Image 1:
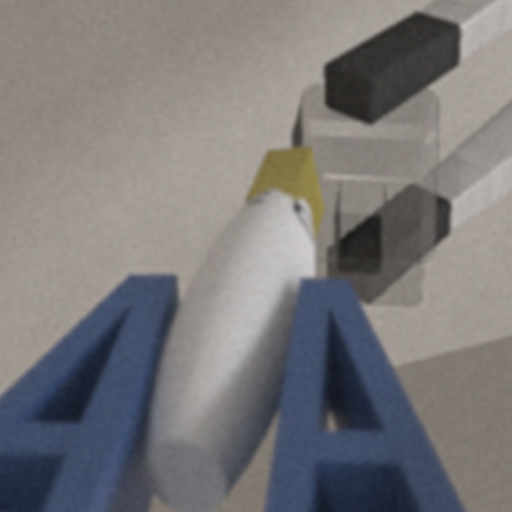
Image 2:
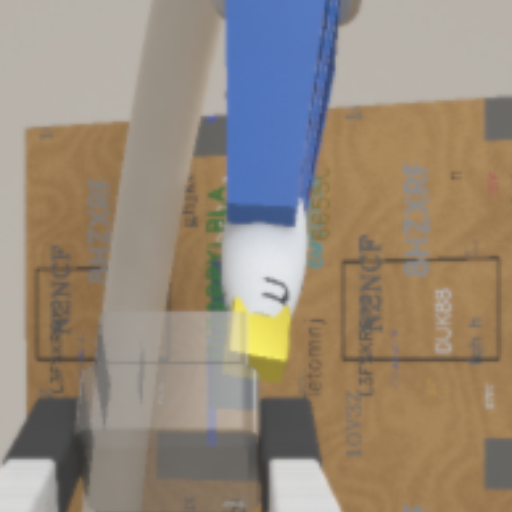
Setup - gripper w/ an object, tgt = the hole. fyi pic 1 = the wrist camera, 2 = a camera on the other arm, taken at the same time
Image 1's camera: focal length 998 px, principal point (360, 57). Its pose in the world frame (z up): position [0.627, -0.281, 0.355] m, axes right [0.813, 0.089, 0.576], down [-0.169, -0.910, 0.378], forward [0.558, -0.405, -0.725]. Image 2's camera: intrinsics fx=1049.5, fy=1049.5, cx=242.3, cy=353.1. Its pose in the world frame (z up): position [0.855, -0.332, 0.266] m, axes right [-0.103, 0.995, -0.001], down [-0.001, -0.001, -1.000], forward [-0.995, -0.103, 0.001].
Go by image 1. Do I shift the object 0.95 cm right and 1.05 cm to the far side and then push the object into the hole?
Not yet. Swing the object's back end 3° right and 3° to the far side, pivoting on its tip. Twist it 11° clockwise, as seen from its back end. Then make that move, and slide it straight in.
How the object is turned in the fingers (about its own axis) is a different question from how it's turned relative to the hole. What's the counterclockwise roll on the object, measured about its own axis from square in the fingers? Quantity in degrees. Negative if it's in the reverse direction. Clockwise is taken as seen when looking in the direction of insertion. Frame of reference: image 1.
10
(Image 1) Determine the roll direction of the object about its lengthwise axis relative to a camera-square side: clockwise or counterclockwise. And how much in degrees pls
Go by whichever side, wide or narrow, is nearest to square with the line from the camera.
29° counterclockwise
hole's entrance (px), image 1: (357, 243)
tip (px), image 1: (296, 179)
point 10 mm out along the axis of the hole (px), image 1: (351, 293)
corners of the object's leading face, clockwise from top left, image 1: (268, 149), (311, 145), (324, 208), (282, 211)
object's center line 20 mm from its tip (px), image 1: (262, 271)
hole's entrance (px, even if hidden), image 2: (176, 349)
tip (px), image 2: (254, 367)
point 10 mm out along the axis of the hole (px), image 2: (179, 300)
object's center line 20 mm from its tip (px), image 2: (261, 280)
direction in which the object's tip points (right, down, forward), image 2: [-0.07, 0.73, -0.68]
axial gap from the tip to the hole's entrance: 0.27 cm
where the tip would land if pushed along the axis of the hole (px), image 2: (254, 380)
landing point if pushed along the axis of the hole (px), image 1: (299, 167)
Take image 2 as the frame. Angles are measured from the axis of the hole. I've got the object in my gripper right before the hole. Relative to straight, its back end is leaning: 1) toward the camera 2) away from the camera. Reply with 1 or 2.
2
